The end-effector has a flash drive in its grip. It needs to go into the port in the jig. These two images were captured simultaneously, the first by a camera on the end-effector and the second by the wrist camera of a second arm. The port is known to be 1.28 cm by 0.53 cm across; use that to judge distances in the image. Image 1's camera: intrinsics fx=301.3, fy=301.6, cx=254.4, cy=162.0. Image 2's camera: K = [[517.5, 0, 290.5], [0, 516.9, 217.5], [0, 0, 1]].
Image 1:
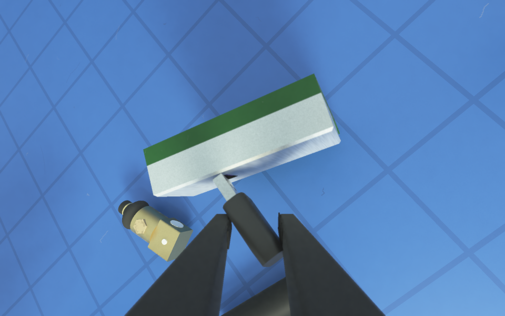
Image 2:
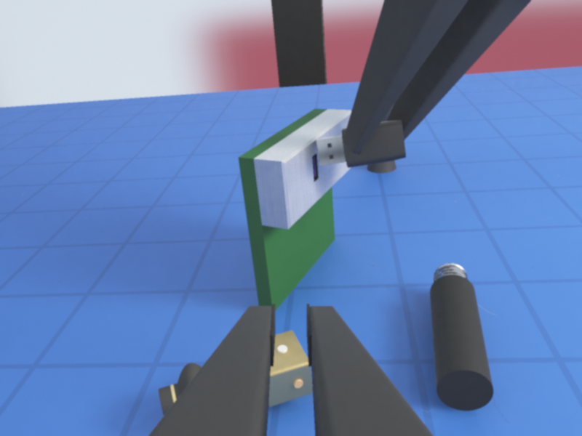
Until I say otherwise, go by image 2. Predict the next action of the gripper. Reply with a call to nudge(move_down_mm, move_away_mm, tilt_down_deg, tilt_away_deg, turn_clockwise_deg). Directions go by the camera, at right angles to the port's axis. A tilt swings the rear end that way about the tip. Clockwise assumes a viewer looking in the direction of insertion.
nudge(6.9, 2.5, 14, -19, -12)
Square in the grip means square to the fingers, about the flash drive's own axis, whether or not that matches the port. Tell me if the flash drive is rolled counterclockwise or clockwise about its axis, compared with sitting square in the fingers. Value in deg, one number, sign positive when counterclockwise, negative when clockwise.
+16
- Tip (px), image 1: (221, 180)
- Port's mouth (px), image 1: (227, 177)
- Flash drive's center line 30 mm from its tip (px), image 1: (262, 240)
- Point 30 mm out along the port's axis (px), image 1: (246, 244)
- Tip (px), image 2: (318, 152)
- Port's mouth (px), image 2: (315, 167)
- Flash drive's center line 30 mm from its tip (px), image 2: (384, 141)
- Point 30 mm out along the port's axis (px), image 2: (377, 173)
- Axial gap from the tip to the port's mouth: 1.9 mm
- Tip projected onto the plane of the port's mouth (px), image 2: (314, 152)
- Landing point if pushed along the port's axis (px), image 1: (220, 176)
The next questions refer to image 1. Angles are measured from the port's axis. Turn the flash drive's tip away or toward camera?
toward
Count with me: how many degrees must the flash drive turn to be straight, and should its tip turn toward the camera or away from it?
16 degrees, toward the camera.
